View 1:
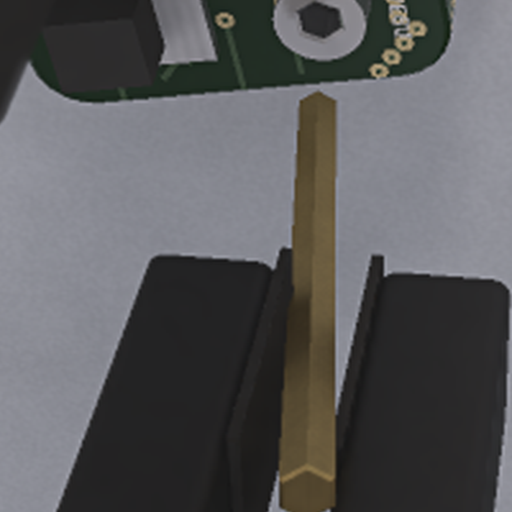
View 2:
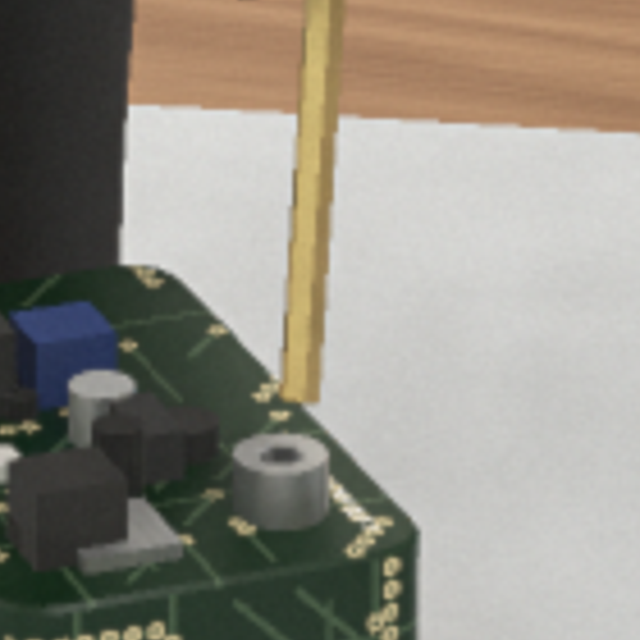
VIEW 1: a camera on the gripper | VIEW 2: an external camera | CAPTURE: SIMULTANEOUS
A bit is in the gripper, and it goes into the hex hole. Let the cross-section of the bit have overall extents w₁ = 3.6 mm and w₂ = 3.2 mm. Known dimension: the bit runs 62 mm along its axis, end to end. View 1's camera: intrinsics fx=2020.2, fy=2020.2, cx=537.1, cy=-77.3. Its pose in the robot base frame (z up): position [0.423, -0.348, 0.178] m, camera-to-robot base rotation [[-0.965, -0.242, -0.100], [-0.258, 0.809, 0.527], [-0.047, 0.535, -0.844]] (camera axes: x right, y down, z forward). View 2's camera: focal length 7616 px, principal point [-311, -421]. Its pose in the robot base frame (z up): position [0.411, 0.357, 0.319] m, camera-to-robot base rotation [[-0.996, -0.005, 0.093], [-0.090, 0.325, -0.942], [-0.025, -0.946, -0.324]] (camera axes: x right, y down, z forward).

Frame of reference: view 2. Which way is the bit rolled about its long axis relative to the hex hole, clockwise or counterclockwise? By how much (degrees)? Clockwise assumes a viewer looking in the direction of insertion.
Clockwise, 10°

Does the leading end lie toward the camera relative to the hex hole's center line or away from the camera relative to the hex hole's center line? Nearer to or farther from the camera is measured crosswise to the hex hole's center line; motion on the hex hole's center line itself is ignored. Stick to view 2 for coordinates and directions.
Toward

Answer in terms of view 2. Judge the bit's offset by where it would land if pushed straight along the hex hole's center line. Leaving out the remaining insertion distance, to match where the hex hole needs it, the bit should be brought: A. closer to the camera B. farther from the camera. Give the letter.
B

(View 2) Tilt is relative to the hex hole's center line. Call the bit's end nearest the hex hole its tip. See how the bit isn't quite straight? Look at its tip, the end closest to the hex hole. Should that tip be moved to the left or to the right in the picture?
Right

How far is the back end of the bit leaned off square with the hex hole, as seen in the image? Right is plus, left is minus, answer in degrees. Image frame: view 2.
4°

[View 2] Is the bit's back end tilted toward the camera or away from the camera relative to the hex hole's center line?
Away

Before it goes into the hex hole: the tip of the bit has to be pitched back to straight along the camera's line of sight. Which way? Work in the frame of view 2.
Away from the lens

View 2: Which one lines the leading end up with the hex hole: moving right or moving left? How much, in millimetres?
Left, 1.6 mm

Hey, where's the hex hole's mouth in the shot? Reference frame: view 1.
[319, 22]

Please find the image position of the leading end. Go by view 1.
[317, 109]

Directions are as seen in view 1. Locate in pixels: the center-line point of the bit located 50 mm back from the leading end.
[309, 393]

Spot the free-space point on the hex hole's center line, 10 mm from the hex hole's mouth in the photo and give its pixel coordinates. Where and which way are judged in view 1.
[302, 91]

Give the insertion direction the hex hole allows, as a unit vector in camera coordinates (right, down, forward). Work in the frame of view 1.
[0.05, -0.53, 0.84]

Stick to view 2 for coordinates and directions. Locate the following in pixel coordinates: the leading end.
[299, 401]

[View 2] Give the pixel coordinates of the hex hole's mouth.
[280, 453]

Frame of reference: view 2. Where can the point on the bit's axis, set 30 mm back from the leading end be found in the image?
[321, 52]

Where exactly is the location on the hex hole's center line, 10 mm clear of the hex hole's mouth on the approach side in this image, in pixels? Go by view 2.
[280, 347]

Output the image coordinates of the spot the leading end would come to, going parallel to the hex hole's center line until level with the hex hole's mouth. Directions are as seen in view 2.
[299, 474]

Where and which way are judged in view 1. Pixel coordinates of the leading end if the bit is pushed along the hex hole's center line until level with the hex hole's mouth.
[328, 62]

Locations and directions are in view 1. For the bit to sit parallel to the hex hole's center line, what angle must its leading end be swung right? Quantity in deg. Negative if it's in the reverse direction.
4

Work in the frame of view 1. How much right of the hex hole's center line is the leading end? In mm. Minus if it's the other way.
1.6

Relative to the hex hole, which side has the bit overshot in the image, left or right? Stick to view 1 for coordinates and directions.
Right
